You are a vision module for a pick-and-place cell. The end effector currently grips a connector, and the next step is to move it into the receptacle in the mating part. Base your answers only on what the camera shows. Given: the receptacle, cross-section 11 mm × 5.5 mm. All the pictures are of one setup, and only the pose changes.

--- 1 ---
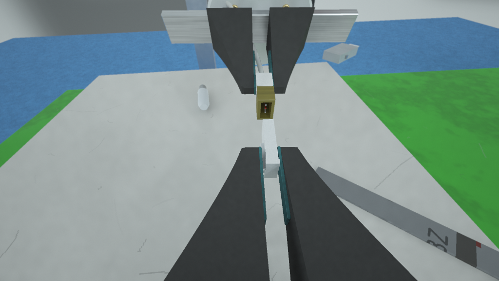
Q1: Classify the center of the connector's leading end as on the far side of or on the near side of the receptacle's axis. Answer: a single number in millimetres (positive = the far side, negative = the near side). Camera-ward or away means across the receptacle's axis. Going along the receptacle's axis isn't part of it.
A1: 0.0
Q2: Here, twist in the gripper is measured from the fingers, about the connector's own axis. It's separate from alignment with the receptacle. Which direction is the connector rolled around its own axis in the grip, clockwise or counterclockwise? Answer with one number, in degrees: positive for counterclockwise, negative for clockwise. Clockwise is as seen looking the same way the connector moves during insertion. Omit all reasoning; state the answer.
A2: 0
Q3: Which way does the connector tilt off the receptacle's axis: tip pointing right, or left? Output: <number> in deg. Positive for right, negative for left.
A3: 0
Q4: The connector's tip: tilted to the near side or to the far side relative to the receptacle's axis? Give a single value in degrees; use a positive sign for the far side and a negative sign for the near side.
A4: 0
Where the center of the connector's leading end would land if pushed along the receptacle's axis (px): (265, 110)

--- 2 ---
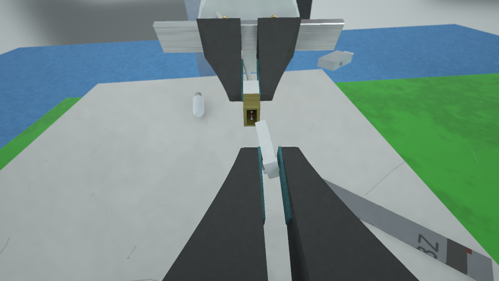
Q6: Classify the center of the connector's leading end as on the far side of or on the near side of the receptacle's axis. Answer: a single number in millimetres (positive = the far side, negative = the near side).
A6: -1.9
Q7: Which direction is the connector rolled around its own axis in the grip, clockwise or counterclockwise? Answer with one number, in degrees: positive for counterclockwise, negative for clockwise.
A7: 16
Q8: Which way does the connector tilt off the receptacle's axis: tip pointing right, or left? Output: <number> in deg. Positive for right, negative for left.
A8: -6
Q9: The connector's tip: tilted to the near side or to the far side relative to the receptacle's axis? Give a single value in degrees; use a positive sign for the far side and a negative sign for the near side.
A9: 1
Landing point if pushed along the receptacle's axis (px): (261, 114)
